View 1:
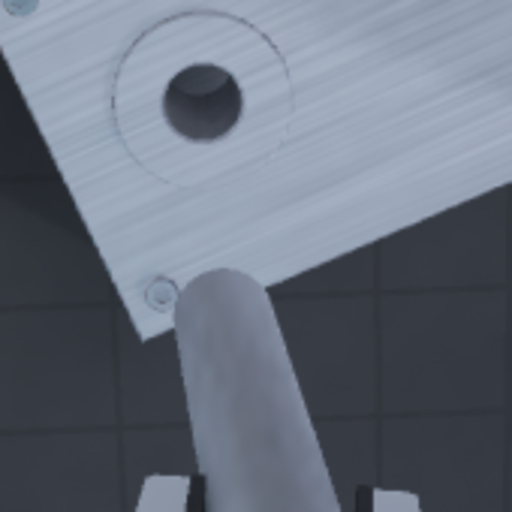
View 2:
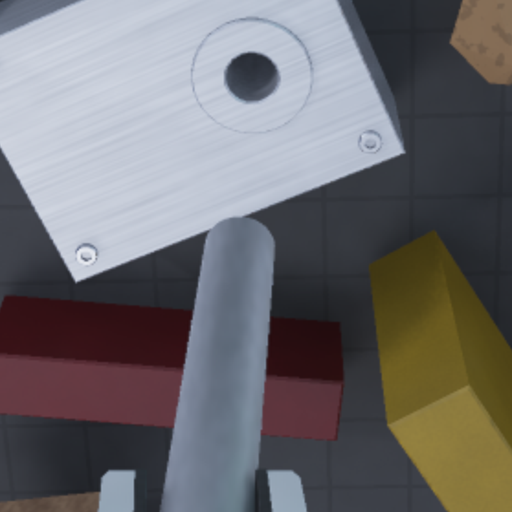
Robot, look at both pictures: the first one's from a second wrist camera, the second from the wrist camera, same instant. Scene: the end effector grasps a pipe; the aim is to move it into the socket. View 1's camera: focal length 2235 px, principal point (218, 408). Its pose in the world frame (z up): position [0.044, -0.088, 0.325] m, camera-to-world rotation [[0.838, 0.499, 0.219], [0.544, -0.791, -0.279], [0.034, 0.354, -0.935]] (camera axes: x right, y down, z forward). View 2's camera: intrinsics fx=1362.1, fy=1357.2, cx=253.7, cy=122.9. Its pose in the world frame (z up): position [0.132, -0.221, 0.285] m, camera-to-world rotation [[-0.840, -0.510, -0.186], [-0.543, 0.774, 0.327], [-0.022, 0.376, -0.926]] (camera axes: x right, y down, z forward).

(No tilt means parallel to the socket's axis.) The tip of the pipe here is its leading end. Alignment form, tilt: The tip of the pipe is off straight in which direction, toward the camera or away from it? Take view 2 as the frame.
The tip is off straight by 3° toward the camera.
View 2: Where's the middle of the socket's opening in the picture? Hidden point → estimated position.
(251, 78)
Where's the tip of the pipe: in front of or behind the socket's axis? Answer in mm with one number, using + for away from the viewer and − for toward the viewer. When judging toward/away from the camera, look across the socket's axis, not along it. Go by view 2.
-3
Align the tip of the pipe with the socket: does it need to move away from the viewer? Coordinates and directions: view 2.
Yes
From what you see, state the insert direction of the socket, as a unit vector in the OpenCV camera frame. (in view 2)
[0.02, -0.38, 0.93]
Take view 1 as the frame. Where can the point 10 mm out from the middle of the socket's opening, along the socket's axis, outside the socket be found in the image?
(205, 120)
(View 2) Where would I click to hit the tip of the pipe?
(240, 247)
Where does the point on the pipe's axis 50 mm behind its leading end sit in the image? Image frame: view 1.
(265, 484)
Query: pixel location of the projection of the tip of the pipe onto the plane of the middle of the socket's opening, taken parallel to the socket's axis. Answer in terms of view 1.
(201, 128)
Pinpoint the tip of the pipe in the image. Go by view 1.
(223, 316)
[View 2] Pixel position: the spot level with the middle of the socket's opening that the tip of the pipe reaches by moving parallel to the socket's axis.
(252, 61)
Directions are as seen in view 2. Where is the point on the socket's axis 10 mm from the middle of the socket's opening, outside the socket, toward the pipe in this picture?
(250, 96)
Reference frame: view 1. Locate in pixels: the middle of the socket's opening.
(203, 103)
